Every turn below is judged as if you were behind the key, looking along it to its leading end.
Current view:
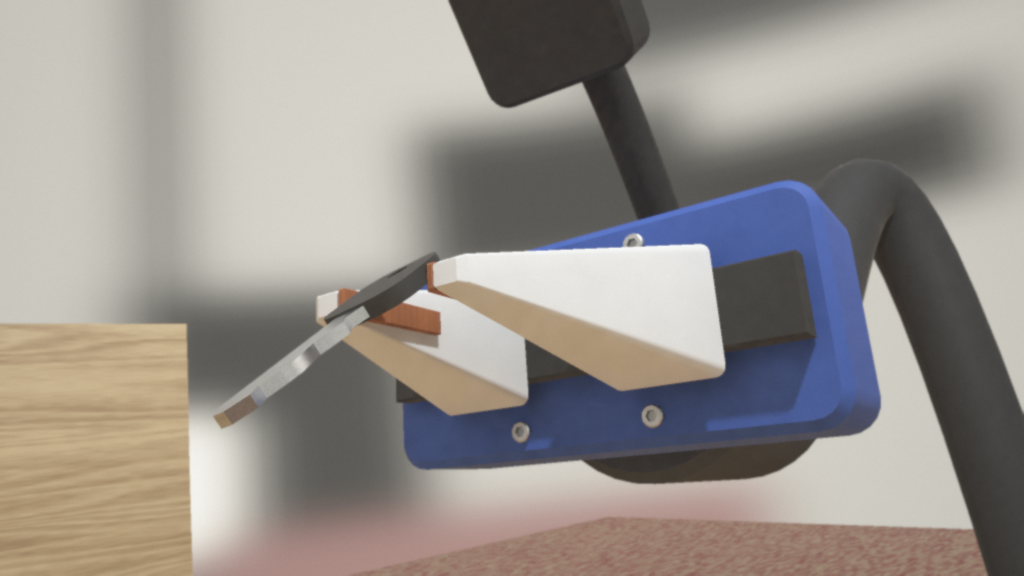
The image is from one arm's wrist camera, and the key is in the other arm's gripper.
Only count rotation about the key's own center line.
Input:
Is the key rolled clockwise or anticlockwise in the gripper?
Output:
Clockwise
